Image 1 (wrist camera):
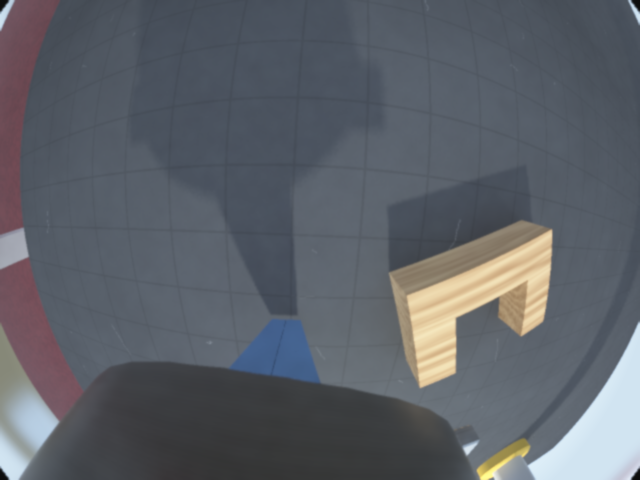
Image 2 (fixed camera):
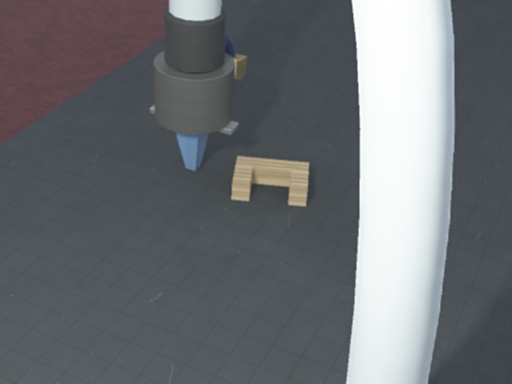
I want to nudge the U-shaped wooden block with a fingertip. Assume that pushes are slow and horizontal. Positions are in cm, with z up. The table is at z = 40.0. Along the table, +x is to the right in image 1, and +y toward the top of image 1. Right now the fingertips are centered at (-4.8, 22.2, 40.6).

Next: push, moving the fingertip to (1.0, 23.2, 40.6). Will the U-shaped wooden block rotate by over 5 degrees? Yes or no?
No

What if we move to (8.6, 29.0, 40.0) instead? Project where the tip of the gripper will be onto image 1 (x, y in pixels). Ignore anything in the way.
(538, 185)

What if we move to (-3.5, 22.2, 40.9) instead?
(317, 333)
